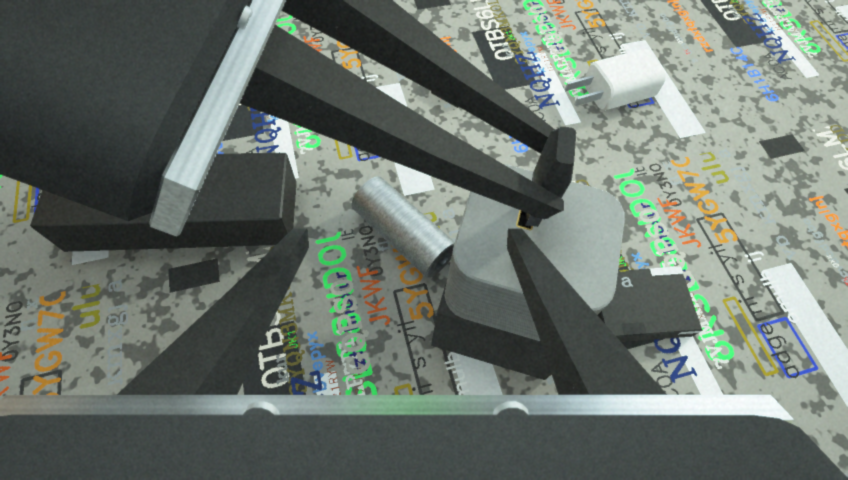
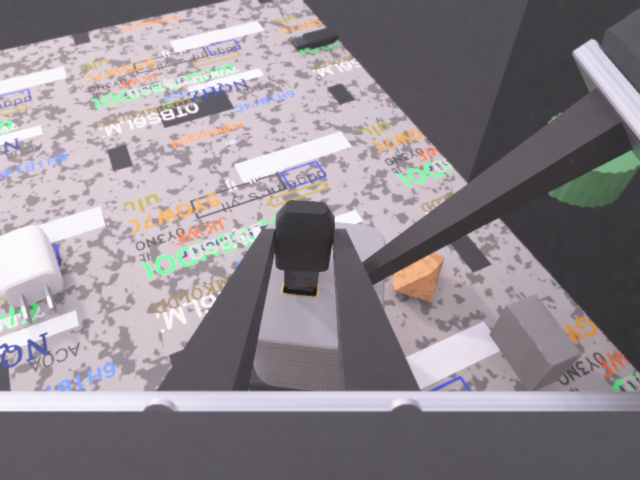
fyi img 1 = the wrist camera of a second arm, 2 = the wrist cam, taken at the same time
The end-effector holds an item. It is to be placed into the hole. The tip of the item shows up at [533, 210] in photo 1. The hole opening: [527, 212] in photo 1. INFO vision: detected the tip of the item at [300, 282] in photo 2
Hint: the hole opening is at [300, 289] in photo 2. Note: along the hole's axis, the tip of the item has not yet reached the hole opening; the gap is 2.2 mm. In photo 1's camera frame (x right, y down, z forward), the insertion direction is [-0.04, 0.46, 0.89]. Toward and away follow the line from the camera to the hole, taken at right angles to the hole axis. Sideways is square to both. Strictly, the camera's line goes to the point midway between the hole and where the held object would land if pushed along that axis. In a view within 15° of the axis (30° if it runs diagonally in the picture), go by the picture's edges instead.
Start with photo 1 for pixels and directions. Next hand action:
Tilt the item's rear end 4° to the far side, pivoting on its tip. Roll it 7° clockwise, as seen from its rear end. Shift the item 2 mm left. Then slide it straight in.
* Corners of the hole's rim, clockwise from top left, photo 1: [524, 196], [537, 200], [530, 229], [517, 225]
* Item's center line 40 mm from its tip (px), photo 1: [565, 145]
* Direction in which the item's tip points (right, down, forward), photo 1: [-0.03, 0.40, 0.92]
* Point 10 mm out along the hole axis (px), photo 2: [299, 273]
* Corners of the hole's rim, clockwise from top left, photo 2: [284, 282], [318, 285], [316, 296], [282, 293]
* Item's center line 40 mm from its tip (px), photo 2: [306, 208]
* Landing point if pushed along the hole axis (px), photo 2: [300, 285]
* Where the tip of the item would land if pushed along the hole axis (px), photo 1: [531, 214]
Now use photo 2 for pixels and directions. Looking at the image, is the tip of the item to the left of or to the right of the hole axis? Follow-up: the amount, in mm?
0 mm
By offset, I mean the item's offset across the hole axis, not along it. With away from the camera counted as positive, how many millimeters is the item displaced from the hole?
2 mm
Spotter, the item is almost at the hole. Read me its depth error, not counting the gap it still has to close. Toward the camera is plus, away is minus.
-2 mm
